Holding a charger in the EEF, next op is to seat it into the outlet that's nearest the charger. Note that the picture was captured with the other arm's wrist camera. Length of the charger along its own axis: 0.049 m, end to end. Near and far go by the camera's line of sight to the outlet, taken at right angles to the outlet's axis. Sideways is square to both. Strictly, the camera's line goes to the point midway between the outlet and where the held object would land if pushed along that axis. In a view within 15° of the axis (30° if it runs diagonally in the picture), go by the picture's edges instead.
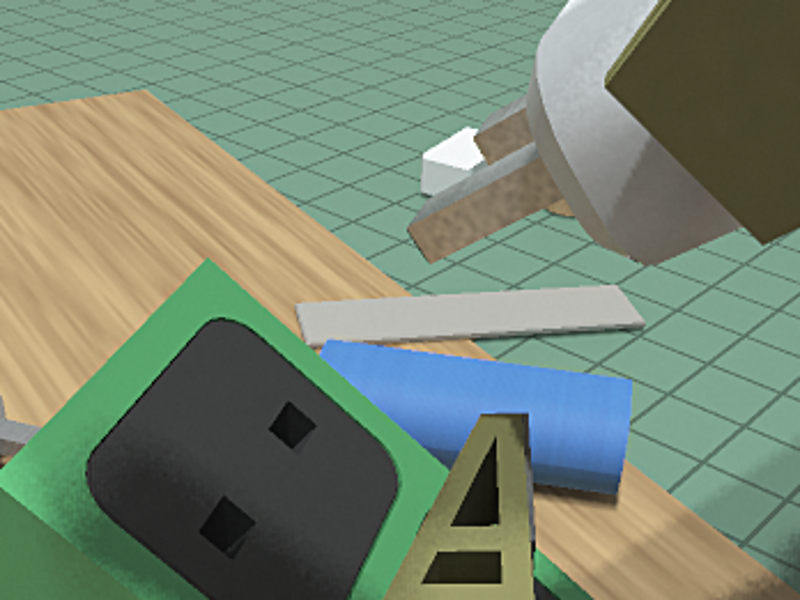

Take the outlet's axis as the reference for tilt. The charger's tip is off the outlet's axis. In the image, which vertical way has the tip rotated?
Up

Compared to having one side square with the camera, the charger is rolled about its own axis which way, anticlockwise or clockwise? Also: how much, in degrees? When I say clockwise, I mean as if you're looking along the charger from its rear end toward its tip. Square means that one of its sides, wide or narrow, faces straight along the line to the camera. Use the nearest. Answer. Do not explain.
12° anticlockwise
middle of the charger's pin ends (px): (458, 185)
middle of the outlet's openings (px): (262, 474)
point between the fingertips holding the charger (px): (677, 84)
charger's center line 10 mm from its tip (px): (544, 139)
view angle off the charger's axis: 65°
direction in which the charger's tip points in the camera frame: [-0.77, 0.29, 0.57]
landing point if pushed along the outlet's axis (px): (218, 434)
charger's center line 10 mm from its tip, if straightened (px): (527, 113)
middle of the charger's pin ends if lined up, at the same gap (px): (510, 236)
